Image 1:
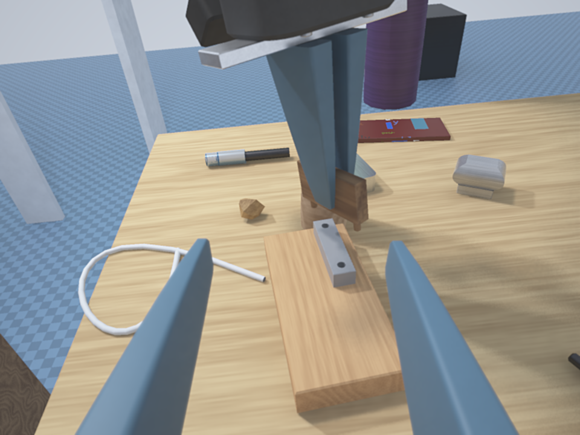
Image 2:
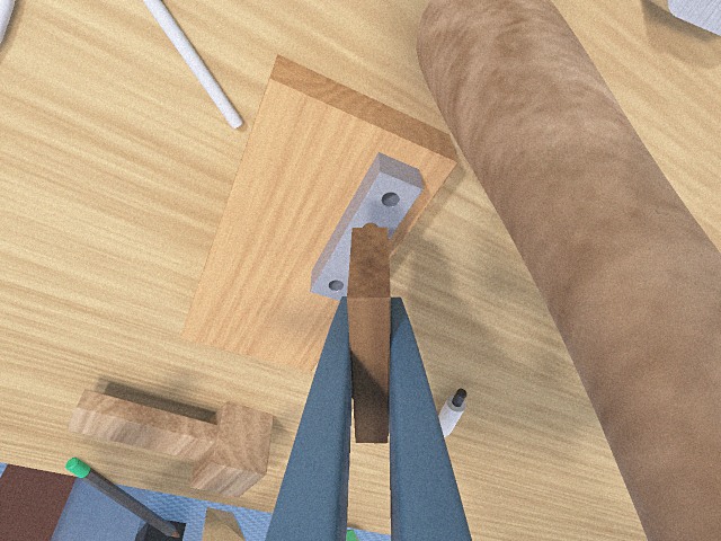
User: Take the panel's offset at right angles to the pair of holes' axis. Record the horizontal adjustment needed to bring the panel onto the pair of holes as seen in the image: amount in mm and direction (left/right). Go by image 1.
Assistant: 1.1 mm left
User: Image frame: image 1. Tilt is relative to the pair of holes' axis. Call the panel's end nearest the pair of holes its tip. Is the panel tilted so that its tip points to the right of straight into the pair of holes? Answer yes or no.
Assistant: yes
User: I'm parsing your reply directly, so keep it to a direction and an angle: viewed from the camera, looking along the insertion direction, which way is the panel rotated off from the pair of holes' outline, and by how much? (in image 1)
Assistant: counterclockwise 27°
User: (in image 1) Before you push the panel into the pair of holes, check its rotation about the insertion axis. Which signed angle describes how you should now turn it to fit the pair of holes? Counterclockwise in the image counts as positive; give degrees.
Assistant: -27°
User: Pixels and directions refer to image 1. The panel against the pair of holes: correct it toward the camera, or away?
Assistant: toward the camera
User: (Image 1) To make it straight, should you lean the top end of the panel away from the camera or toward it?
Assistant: toward
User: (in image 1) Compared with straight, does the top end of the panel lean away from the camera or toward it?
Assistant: away
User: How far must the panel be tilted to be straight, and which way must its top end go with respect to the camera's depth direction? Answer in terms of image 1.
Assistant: 3 degrees, top end toward the camera
